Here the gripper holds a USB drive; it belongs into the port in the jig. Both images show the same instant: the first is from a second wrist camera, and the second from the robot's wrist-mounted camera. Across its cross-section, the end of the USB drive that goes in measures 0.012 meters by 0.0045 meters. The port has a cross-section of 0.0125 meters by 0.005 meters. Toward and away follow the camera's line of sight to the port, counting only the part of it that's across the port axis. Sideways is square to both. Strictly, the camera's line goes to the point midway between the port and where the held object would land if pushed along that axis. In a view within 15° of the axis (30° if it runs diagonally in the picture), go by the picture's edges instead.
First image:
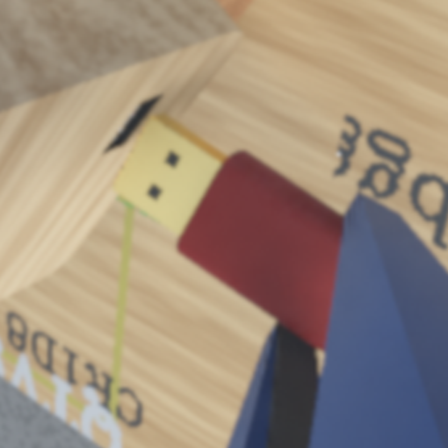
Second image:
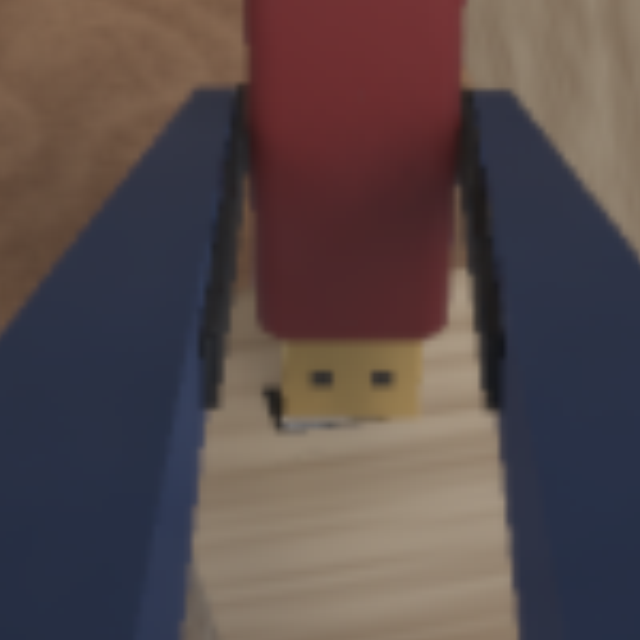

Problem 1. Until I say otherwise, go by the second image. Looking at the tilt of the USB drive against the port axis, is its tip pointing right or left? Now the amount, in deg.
Right, 18°

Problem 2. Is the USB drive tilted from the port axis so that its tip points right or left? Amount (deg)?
Right, 18°

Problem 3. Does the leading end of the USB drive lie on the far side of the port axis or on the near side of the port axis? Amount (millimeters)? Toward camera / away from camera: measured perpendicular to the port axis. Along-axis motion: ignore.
Near side, 1.7 mm

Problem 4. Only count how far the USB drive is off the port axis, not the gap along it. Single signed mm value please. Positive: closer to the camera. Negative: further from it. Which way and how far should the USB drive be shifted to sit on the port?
-1.7

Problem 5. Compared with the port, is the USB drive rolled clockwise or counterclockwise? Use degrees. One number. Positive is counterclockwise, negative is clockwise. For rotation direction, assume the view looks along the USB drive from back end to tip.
-20

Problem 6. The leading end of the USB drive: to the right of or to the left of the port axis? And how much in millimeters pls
Right, 1.5 mm

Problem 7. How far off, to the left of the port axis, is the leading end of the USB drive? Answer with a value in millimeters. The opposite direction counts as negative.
-1.5

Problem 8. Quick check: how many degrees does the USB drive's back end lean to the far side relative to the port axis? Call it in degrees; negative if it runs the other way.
0

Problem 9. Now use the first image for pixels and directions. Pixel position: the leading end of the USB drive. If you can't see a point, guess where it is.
(136,149)

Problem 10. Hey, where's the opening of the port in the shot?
(132,124)

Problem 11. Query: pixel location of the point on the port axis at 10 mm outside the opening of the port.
(174,180)

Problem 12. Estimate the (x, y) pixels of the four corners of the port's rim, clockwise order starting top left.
(140,101), (165,92), (124,145), (100,155)

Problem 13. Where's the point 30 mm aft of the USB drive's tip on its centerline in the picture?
(319,274)

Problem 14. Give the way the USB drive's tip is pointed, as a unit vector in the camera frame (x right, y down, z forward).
[-0.83, -0.55, 0.10]

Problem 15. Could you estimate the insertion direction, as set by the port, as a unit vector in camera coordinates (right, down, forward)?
[-0.62, -0.78, 0.12]

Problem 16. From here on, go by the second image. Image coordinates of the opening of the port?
(331,403)

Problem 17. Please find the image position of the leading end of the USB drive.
(351,402)

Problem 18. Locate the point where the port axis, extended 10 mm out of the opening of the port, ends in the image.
(363,342)

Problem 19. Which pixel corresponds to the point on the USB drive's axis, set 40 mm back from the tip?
(354,52)

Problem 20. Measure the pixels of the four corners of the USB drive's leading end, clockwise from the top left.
(285,383), (418,384), (419,421), (283,420)

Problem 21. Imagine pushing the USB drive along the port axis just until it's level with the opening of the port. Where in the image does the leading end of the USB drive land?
(339,424)

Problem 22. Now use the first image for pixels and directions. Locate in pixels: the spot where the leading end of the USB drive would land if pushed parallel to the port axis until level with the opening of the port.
(120,129)

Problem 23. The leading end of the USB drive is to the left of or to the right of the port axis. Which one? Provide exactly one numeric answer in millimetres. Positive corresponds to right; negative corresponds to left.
-1.7

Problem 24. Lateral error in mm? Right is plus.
-1.7 mm
